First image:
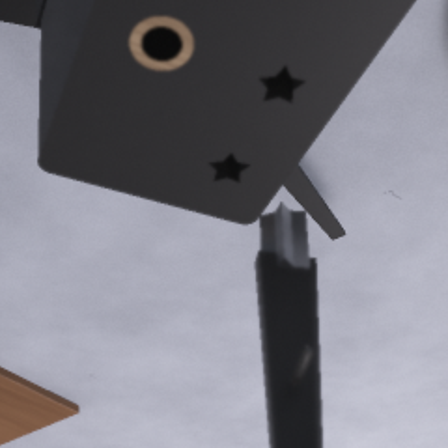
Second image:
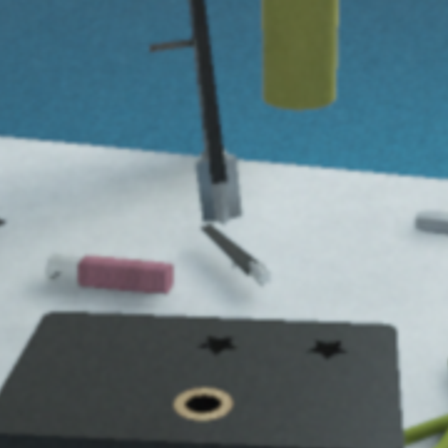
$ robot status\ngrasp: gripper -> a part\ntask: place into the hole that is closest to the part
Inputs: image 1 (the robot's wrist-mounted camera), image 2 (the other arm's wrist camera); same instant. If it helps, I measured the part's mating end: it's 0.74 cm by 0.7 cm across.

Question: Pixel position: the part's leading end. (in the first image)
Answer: (283, 218)

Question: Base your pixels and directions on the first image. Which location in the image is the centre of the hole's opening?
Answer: (281, 86)

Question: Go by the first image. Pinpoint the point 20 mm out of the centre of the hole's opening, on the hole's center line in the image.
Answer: (291, 179)

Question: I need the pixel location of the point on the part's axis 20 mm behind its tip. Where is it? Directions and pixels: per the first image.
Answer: (288, 317)

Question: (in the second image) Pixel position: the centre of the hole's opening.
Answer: (218, 344)

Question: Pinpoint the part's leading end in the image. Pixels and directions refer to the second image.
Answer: (221, 217)

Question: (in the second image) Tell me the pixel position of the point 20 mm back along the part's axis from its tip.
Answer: (209, 112)

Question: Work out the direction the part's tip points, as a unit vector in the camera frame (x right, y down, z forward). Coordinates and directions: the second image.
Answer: [0.08, 0.84, 0.53]

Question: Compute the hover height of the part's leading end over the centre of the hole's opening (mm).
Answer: 27

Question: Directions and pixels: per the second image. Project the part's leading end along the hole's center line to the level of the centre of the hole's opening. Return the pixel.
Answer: (224, 348)

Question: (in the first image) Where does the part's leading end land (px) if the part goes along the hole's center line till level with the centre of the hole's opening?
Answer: (269, 89)

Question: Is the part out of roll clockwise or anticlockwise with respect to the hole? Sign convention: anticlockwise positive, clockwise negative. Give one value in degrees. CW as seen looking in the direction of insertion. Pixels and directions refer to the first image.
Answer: +14

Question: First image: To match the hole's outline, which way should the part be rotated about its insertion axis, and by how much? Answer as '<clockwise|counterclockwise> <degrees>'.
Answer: clockwise 14

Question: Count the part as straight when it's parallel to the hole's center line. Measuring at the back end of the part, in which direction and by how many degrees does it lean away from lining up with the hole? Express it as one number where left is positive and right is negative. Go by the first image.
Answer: +2°

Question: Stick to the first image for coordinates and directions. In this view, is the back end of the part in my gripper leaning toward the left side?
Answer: Yes

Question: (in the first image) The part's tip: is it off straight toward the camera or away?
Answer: Away, by 6°.

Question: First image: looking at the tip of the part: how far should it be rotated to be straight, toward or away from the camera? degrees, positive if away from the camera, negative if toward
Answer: -6°
